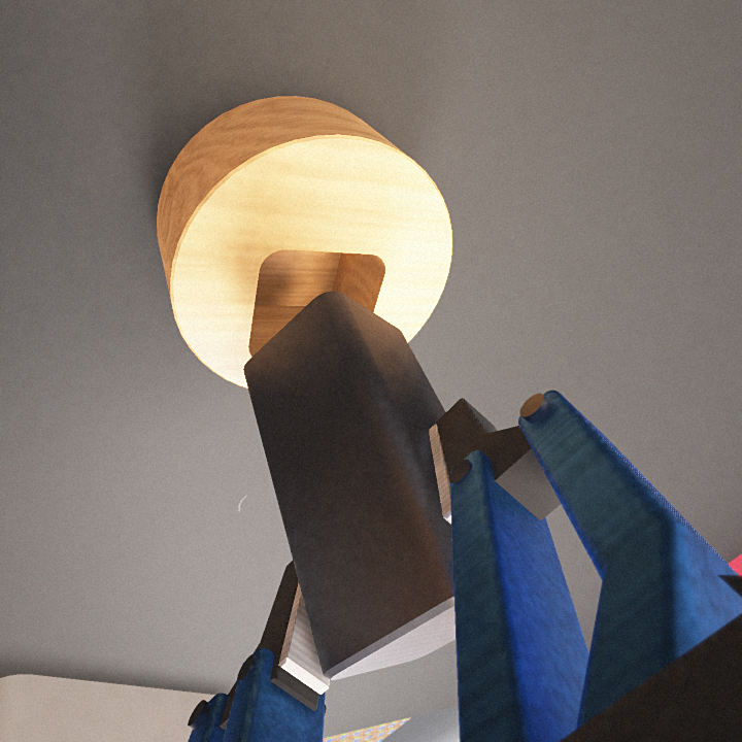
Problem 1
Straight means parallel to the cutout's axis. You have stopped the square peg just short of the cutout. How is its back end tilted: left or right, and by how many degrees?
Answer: Left, 5.0°
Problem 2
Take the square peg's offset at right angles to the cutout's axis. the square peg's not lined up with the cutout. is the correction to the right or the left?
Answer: to the right
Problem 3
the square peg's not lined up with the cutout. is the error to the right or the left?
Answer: to the left
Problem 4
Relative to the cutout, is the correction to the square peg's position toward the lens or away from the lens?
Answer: Toward the lens
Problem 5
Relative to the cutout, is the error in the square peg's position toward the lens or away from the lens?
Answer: Away from the lens
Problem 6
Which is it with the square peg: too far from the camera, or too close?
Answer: Too far from the camera, 3.0 mm.
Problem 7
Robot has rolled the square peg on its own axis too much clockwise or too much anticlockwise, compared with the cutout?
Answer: clockwise
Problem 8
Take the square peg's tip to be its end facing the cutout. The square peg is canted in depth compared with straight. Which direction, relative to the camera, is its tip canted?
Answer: Toward the camera
